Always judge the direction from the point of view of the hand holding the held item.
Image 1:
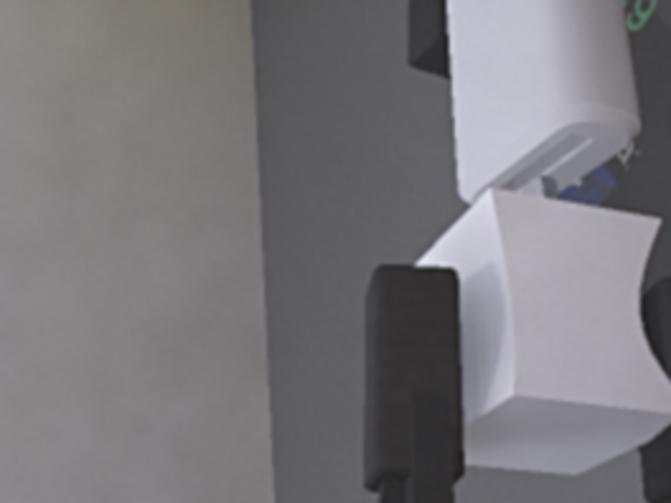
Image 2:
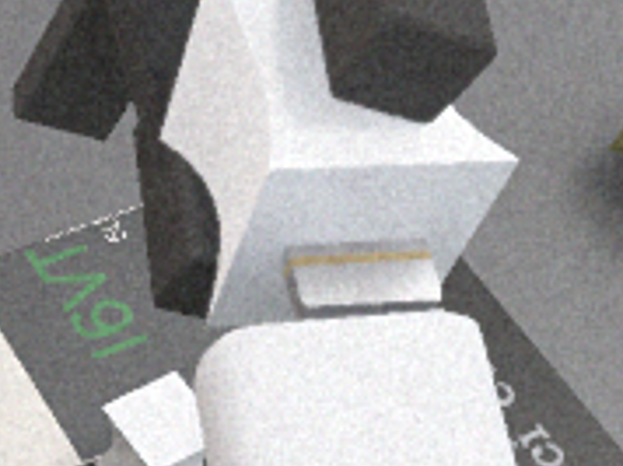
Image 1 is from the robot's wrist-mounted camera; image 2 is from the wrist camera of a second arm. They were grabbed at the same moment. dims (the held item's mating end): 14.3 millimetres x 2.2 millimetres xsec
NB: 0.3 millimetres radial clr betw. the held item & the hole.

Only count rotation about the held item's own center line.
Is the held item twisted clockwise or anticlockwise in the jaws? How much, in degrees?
16° clockwise
